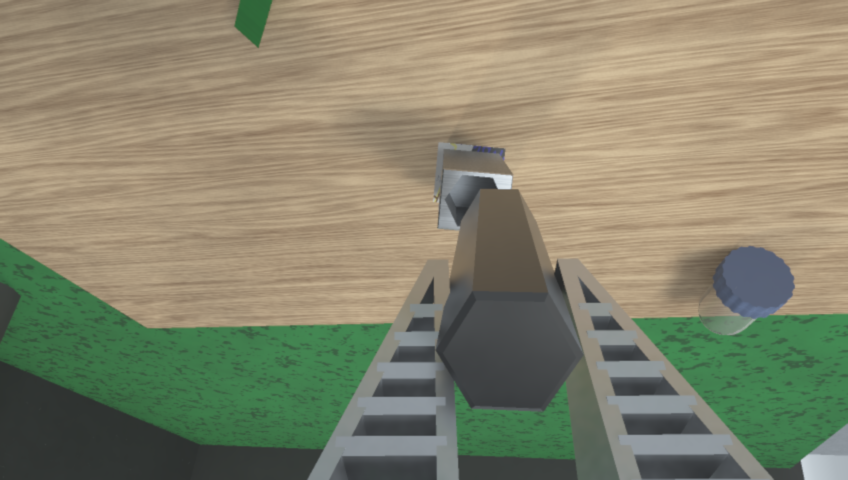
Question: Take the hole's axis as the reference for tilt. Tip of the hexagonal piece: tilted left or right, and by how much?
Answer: Right by 4°
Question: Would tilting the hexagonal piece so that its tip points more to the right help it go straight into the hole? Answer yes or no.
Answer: no
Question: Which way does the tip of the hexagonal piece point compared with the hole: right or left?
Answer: Right
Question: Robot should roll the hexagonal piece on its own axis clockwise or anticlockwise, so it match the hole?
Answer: clockwise
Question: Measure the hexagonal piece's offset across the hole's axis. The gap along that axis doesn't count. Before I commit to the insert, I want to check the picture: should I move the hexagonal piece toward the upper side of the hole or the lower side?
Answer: Move it toward the lower side in the picture.
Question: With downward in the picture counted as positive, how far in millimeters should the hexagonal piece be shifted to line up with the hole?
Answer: +4 mm
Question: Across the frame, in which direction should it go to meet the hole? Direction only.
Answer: left
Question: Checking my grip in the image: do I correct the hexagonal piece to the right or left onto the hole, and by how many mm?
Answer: Left, 4 mm
